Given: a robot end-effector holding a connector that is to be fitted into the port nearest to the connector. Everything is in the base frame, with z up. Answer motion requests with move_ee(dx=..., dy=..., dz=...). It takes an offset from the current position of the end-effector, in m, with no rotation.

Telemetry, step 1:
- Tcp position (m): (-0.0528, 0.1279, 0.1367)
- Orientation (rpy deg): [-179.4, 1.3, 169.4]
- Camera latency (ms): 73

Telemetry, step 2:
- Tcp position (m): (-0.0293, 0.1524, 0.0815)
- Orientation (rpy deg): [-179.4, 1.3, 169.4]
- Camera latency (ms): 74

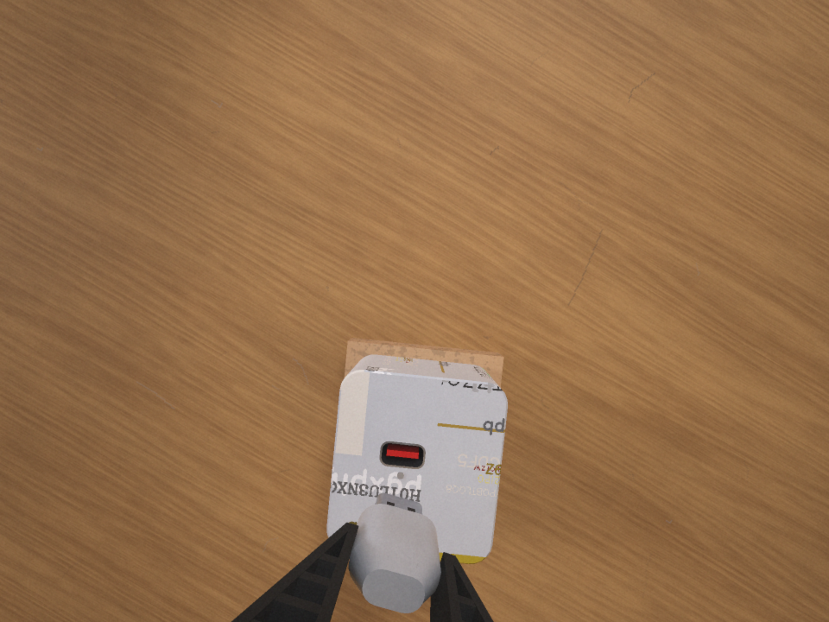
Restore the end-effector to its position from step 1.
move_ee(dx=-0.0235, dy=-0.0245, dz=0.0552)
